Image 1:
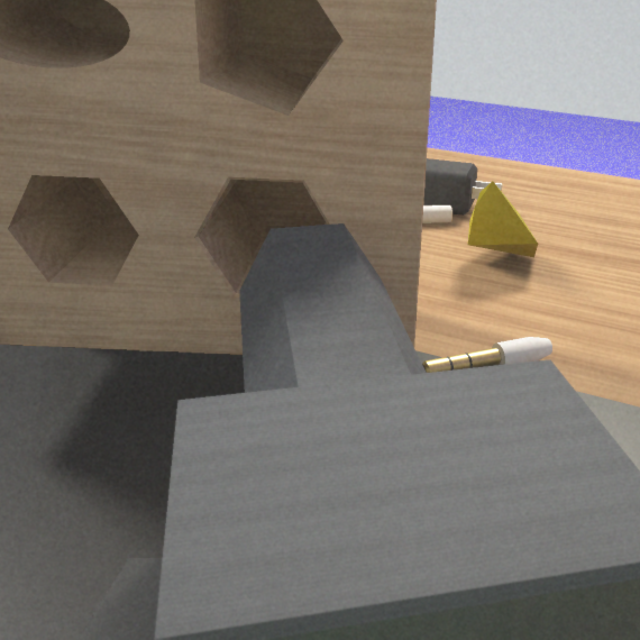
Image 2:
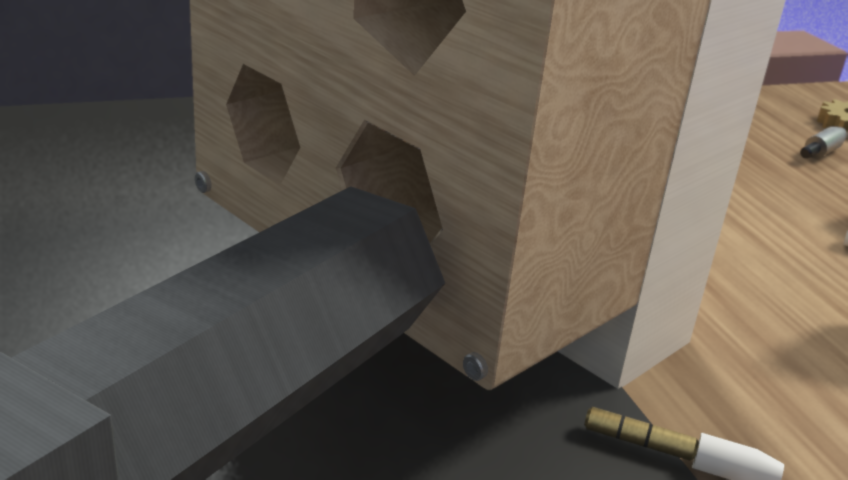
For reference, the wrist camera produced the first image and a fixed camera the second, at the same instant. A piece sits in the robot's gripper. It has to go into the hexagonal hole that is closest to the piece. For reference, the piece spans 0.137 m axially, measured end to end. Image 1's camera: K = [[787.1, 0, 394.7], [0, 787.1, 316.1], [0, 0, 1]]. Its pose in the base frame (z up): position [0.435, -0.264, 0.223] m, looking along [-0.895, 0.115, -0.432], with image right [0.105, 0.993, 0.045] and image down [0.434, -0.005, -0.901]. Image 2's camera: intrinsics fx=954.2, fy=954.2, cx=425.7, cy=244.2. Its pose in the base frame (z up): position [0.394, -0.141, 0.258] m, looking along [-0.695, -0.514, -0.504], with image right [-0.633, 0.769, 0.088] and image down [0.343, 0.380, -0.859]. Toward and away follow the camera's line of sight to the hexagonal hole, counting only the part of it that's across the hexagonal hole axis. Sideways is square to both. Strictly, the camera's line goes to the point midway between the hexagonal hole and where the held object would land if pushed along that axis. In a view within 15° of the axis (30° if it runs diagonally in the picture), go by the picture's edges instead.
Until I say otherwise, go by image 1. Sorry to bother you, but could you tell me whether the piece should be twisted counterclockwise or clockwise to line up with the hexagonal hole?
Clockwise
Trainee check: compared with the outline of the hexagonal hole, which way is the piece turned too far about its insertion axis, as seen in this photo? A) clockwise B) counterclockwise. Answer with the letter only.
B
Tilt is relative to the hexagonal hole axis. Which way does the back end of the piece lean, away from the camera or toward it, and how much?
Toward the camera, 5 degrees.
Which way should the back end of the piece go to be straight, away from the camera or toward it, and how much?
Away from the camera, 5 degrees.
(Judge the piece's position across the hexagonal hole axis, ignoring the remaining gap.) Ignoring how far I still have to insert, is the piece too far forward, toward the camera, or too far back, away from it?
It's too far back.
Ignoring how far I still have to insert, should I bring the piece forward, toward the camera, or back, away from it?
I should bring it forward.
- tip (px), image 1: (311, 284)
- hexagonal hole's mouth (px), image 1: (267, 240)
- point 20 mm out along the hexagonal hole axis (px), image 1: (255, 268)
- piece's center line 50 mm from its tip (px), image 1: (336, 378)
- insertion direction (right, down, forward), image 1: [0.01, -0.43, 0.90]
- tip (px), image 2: (380, 258)
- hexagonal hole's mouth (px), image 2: (386, 197)
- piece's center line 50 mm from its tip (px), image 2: (226, 353)
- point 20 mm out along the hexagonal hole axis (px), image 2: (322, 220)
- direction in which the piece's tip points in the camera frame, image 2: [0.56, -0.36, 0.75]
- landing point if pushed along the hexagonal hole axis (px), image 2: (420, 241)
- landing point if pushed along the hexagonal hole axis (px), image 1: (316, 265)
